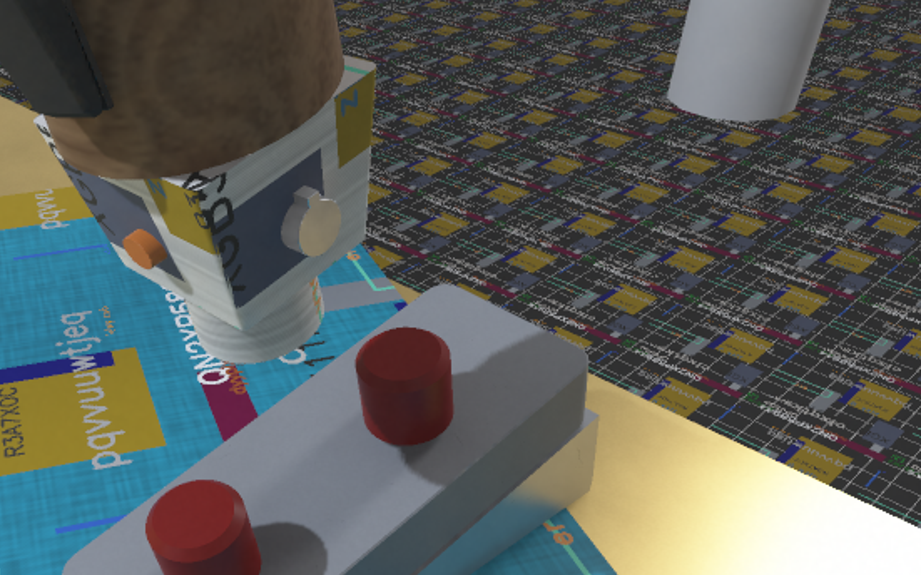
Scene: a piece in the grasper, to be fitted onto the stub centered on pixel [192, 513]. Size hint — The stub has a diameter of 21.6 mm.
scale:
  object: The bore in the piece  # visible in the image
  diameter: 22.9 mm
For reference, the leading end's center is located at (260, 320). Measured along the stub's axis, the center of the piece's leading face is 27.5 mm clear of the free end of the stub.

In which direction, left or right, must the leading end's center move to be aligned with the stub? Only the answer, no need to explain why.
left
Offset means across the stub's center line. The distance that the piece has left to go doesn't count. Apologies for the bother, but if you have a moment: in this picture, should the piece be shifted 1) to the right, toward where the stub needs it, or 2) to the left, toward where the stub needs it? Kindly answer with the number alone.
2
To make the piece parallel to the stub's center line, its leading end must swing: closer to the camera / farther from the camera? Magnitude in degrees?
farther, 1°
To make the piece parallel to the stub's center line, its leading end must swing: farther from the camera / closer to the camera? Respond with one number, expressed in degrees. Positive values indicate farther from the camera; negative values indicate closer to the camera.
1
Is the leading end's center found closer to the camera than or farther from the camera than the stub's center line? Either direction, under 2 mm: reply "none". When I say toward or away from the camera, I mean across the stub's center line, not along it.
farther
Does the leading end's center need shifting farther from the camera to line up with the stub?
no
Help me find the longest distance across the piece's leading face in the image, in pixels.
130 px
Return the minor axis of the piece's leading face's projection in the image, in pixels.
81 px
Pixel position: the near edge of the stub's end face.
(200, 546)
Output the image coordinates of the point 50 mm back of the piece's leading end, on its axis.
(194, 90)
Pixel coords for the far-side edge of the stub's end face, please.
(185, 483)
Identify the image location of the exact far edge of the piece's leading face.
(246, 284)
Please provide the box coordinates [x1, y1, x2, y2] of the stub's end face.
[152, 480, 234, 548]
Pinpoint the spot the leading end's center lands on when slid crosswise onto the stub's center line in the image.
(158, 424)
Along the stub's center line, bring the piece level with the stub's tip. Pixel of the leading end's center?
(283, 413)
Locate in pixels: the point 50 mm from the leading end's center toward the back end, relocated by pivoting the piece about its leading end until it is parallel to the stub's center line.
(203, 90)
